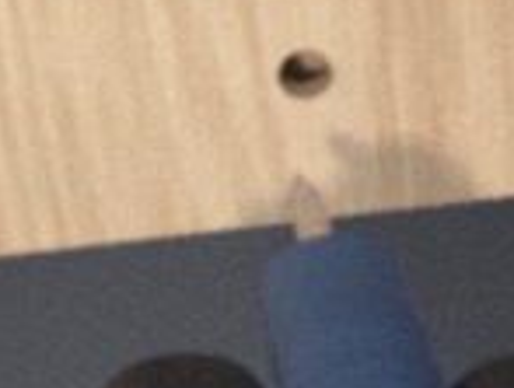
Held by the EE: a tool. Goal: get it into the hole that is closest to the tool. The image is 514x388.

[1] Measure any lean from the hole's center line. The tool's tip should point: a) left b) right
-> b
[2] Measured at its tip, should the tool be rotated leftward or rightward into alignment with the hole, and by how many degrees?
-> Rightward, 4°
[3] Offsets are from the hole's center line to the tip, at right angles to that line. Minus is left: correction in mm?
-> 2.3 mm
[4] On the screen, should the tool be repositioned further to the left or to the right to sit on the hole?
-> It should be repositioned further to the right.
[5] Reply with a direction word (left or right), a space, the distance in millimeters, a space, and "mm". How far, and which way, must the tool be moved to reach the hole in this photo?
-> right 2.3 mm
